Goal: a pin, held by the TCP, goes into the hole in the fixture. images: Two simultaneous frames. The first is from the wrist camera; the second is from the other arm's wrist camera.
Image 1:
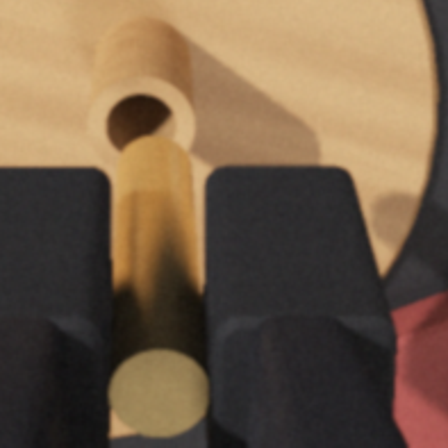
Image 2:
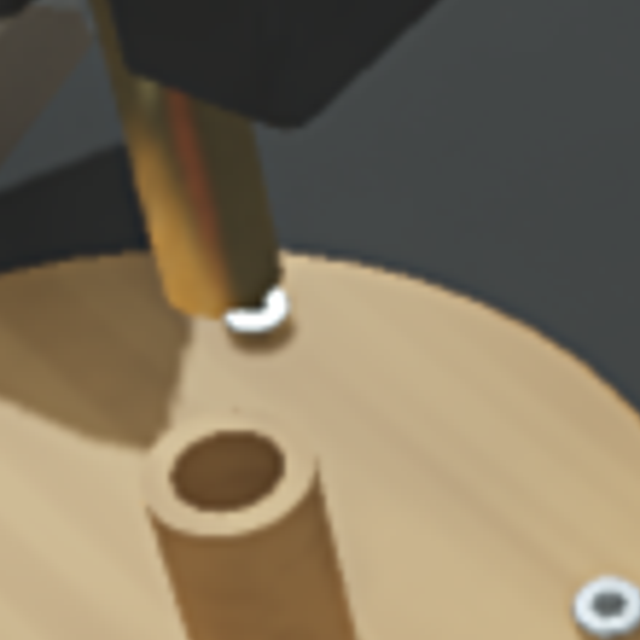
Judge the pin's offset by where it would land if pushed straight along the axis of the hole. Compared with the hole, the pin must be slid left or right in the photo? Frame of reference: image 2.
Left
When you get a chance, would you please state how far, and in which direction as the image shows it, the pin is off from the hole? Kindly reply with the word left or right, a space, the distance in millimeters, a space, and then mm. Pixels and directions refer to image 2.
right 2.5 mm
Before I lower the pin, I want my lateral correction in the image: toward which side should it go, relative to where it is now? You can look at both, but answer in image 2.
The left.
